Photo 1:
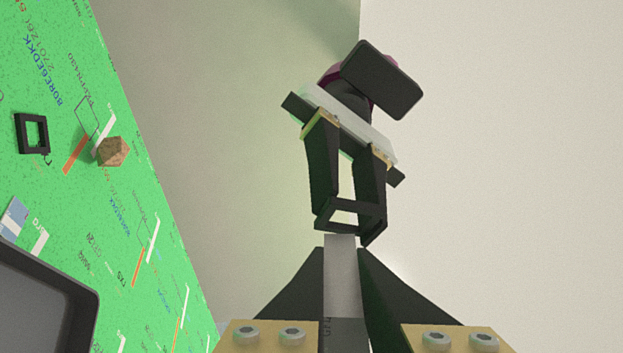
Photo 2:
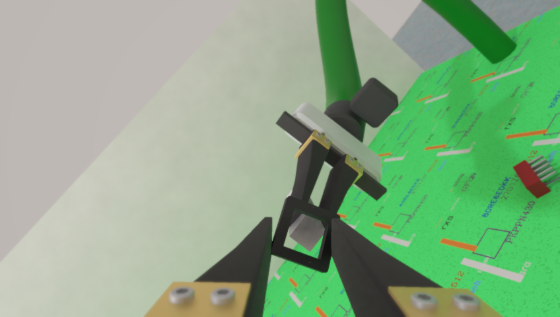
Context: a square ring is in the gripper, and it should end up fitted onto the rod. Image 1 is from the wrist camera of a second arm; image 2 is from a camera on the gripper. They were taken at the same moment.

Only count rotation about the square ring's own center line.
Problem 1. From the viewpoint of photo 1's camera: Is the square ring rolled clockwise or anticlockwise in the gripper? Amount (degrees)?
Anticlockwise, 16°

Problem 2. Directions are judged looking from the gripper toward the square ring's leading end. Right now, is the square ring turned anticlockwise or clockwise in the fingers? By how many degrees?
Clockwise, 16°
